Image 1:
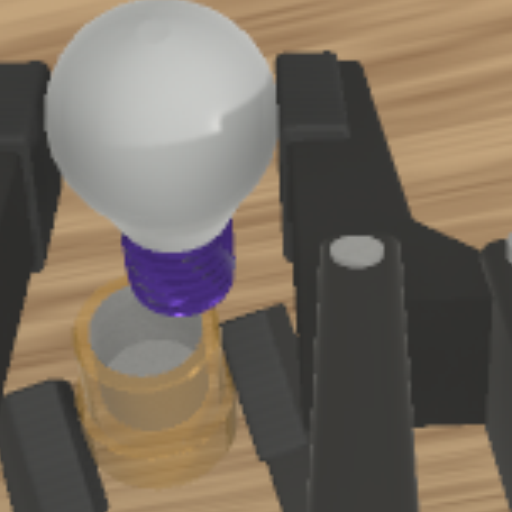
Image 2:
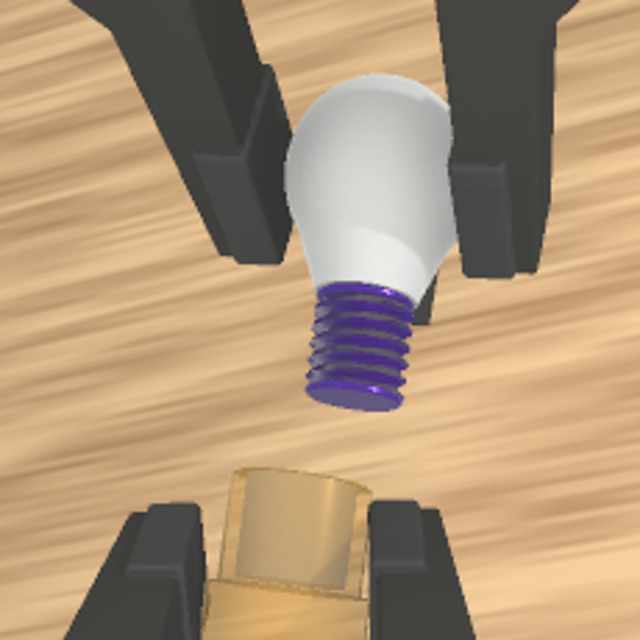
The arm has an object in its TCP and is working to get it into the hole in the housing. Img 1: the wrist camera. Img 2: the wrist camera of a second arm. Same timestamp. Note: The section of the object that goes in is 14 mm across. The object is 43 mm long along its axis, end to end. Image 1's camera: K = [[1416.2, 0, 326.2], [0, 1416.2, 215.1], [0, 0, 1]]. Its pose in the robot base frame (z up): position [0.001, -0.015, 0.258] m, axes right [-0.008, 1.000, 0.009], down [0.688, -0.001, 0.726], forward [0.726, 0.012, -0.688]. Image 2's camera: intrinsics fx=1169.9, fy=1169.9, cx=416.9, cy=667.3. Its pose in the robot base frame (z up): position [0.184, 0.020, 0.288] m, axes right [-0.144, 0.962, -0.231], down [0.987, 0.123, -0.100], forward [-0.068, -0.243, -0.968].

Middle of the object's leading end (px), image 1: x=182, y=275
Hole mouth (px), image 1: x=145, y=328
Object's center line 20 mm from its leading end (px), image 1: x=170, y=174
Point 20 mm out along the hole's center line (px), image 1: x=131, y=236
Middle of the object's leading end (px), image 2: x=353, y=400
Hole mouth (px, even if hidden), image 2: x=302, y=481
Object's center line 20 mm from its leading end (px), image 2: x=371, y=254
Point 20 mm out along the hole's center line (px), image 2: x=321, y=337
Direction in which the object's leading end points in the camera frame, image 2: [-0.13, 0.99, 0.01]
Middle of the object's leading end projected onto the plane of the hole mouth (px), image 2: x=342, y=485
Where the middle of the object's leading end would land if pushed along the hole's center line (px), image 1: x=188, y=327
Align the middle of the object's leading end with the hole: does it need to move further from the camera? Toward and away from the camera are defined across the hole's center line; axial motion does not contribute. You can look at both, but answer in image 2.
Yes
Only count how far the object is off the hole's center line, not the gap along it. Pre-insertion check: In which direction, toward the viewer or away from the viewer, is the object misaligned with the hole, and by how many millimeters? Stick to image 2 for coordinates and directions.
Toward the viewer, 1.8 mm
